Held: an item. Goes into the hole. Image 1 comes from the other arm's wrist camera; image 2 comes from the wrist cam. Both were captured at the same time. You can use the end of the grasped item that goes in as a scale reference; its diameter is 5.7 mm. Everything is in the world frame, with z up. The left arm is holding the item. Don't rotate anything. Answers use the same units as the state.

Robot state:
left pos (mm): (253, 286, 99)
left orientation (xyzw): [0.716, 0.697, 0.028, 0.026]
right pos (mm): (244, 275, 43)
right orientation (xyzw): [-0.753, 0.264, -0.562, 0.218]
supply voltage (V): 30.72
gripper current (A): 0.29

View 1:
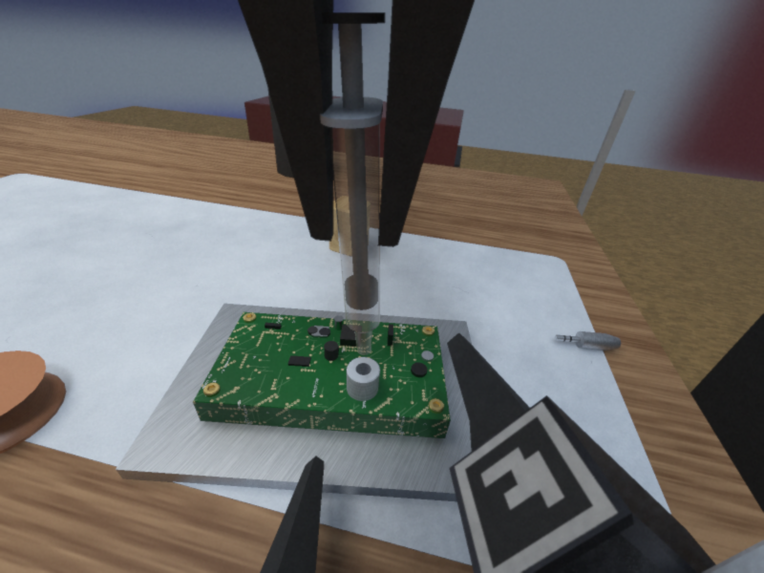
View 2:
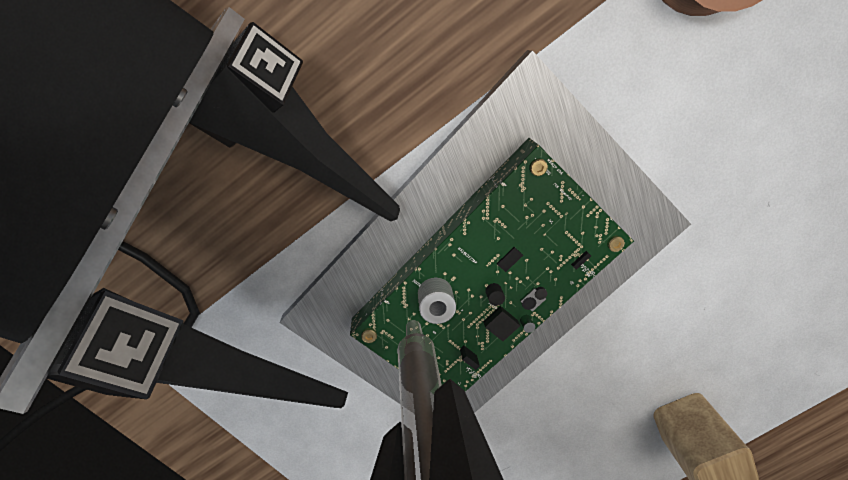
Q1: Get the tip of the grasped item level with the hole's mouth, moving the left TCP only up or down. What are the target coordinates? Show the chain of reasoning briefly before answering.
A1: Now at (253, 286, 99)
Move by (0, 0, -25)
x: 253 + 0 = 253
y: 286 + 0 = 286
z: 99 - 25 = 74
Answer: (253, 286, 74)
